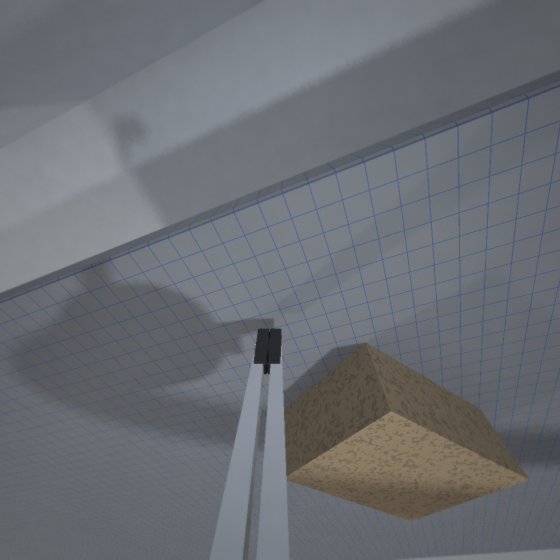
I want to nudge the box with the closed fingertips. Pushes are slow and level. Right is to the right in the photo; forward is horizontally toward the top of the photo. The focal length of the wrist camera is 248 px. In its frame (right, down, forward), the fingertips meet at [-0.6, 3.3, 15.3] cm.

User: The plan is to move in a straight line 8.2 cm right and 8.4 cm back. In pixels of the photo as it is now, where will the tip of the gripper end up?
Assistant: [375, 415]

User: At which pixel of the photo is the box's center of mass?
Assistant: [390, 440]

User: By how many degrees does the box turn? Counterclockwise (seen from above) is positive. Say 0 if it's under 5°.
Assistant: 0
